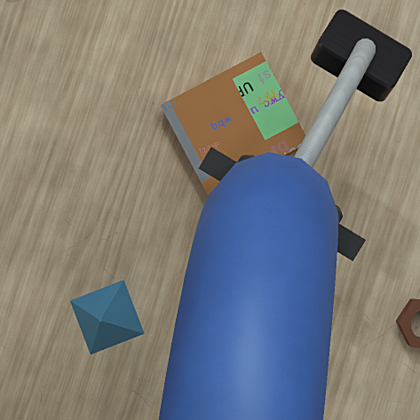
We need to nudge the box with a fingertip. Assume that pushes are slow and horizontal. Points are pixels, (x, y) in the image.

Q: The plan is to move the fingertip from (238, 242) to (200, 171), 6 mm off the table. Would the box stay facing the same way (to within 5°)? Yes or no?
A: No
